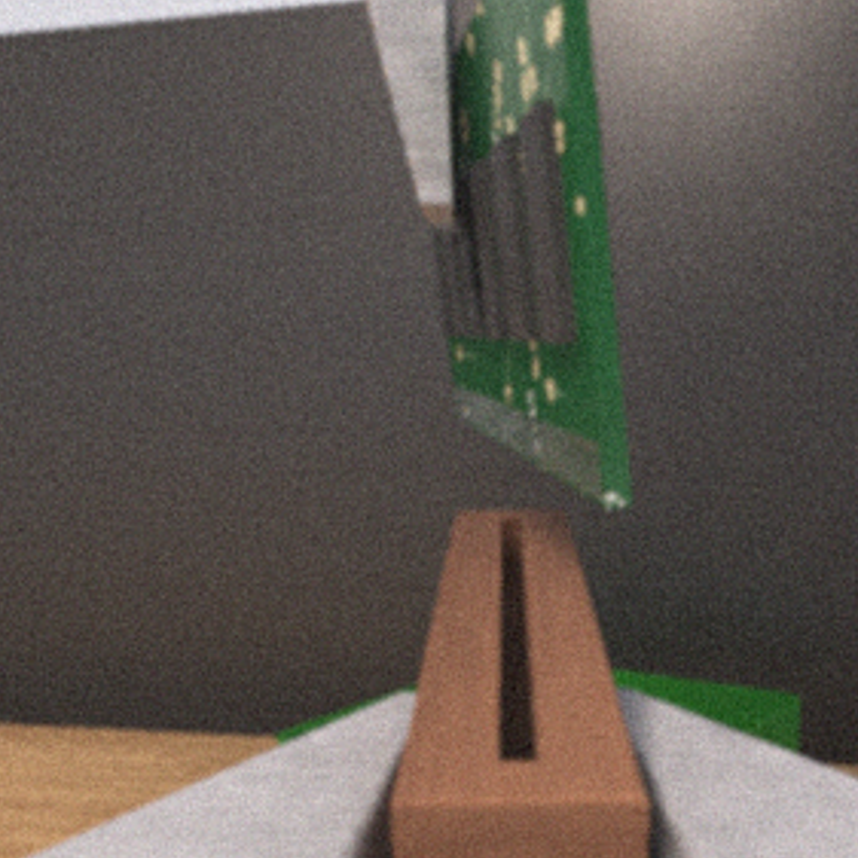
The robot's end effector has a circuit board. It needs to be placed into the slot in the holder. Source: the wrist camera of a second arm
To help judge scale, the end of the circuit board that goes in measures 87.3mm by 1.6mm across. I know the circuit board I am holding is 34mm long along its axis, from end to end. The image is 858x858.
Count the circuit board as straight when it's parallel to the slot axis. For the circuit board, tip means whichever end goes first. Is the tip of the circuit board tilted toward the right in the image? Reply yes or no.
yes
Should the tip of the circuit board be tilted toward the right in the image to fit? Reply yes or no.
no
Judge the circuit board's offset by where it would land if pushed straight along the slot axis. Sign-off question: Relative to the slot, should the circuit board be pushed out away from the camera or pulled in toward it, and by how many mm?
In toward the camera, 9.4 mm
